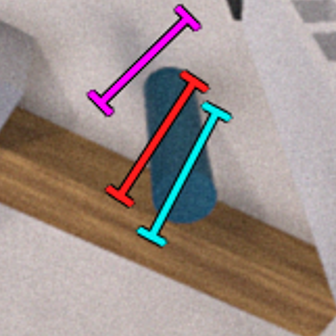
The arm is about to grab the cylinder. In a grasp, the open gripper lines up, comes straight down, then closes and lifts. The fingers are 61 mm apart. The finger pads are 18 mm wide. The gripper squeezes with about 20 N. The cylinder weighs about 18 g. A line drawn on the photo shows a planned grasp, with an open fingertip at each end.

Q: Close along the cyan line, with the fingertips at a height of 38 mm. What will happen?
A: It's held firmly, and lifts cleanly.
